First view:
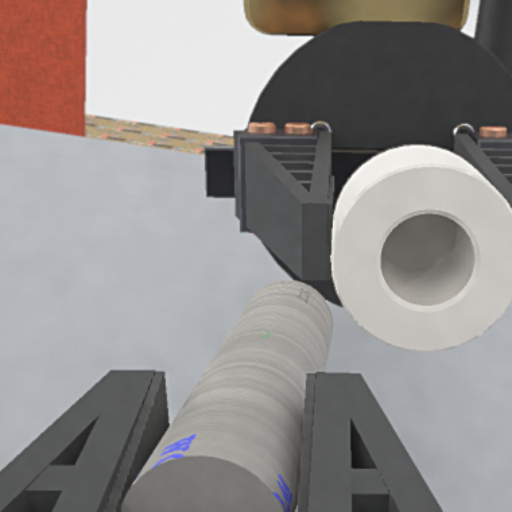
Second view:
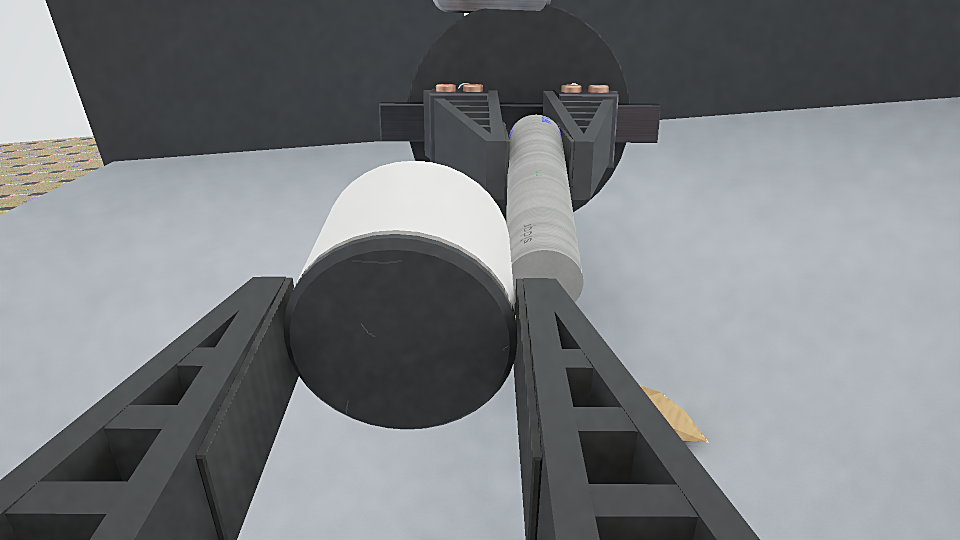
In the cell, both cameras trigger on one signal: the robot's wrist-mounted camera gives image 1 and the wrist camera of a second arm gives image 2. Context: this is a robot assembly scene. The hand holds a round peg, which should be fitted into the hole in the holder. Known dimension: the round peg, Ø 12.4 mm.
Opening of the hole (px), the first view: (428, 261)
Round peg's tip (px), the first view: (288, 324)
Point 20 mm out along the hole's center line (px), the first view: (443, 302)
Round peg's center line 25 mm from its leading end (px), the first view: (265, 381)
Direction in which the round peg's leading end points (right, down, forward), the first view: [0.03, -0.26, 0.96]
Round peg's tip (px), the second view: (543, 283)
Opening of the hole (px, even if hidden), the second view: (418, 247)
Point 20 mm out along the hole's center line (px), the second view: (427, 193)
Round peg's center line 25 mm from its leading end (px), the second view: (539, 210)
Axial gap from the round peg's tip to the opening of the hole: 3.6 mm
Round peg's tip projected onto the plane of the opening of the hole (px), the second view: (545, 295)
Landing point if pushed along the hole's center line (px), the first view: (289, 316)
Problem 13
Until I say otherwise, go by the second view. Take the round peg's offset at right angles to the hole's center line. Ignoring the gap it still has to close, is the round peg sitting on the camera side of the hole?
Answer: No
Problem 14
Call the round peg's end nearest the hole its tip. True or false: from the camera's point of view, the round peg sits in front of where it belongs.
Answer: False
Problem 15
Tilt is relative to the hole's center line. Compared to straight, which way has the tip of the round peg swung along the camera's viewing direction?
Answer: Away from the camera
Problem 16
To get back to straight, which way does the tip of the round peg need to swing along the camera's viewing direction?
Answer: Toward the camera
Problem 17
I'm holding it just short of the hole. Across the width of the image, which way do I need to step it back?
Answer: To the left.
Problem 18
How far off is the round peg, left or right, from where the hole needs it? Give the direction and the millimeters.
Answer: 19.0 mm right
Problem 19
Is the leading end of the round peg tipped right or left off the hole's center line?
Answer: Left
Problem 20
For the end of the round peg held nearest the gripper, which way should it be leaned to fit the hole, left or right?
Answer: left
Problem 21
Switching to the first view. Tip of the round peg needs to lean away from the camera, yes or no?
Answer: No
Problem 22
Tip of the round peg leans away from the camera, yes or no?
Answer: Yes
